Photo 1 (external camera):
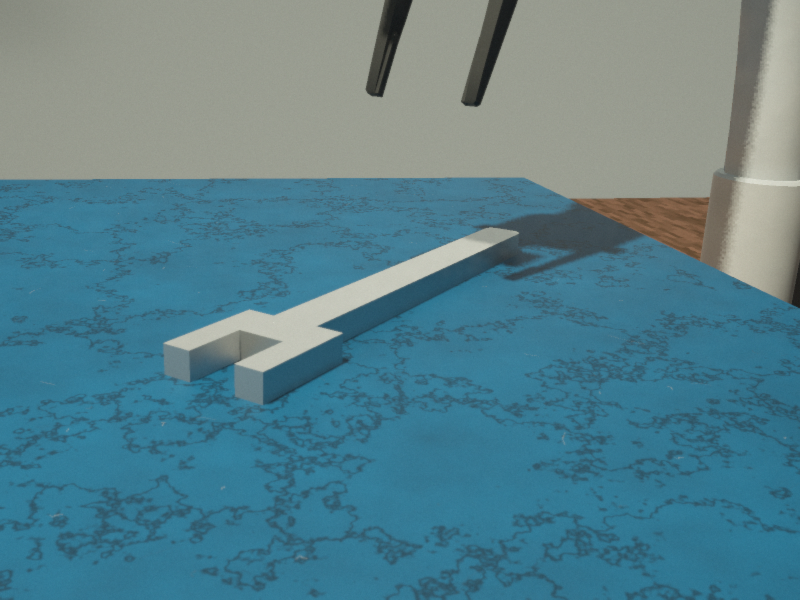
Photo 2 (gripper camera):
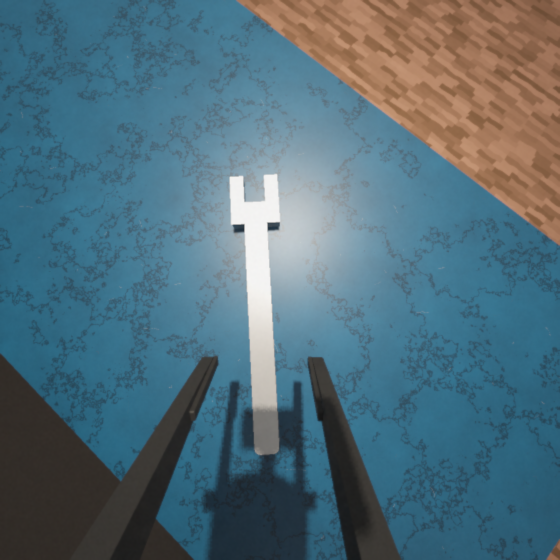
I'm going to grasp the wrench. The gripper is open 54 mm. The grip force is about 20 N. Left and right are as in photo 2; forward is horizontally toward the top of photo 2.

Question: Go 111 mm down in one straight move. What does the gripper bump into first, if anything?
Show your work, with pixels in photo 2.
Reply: Path of the gripper's tip: [263, 359] to [270, 334]
Height above the table: 106 mm to -5 mm
After 106 mm, a finger hits the table at [295, 337].
Answer: The table
